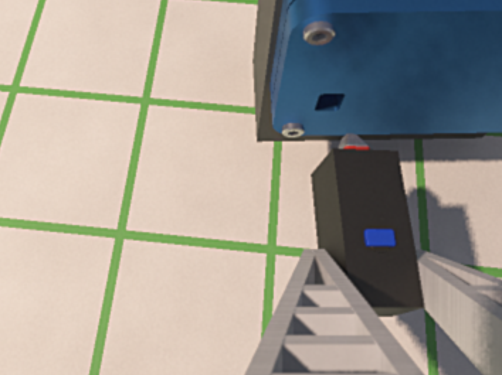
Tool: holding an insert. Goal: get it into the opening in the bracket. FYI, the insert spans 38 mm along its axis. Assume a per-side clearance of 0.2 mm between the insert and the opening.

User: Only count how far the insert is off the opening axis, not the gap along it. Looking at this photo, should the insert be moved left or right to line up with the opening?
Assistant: It should be moved left.
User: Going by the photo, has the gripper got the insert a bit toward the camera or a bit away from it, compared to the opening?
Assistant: A bit toward the camera, 2 mm.
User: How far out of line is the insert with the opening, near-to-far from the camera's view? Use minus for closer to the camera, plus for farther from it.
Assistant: -2 mm
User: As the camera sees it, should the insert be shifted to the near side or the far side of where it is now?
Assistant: the far side
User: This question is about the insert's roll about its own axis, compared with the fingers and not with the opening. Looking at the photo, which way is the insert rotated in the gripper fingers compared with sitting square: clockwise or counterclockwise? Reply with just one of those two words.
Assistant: clockwise
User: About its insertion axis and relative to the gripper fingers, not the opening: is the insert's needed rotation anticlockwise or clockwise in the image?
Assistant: anticlockwise
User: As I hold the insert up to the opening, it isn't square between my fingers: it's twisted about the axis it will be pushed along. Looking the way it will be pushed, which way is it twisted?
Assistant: Clockwise
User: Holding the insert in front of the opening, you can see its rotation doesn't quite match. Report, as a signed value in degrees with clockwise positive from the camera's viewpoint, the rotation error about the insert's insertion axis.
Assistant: +8 degrees
